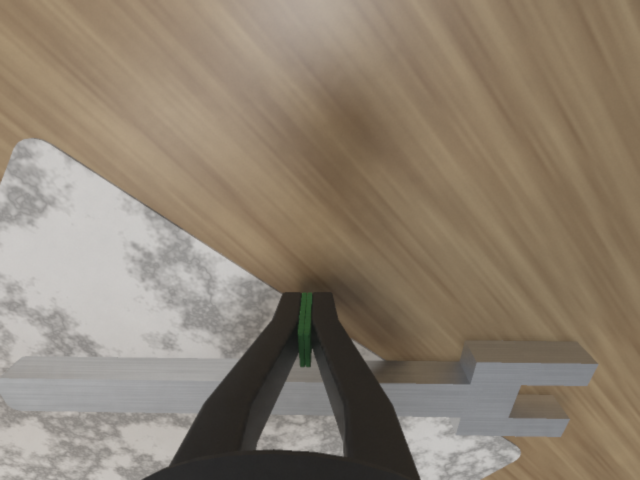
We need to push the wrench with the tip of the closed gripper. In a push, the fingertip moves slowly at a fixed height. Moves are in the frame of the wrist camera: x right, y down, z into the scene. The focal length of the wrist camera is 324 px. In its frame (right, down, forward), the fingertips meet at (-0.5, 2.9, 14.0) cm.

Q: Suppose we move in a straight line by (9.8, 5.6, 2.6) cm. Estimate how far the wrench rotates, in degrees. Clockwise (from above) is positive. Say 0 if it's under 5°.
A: 12

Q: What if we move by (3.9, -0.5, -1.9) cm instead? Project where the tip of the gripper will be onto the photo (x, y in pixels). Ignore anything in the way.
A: (410, 304)

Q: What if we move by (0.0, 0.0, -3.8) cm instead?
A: (303, 333)

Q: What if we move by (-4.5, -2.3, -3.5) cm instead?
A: (163, 260)
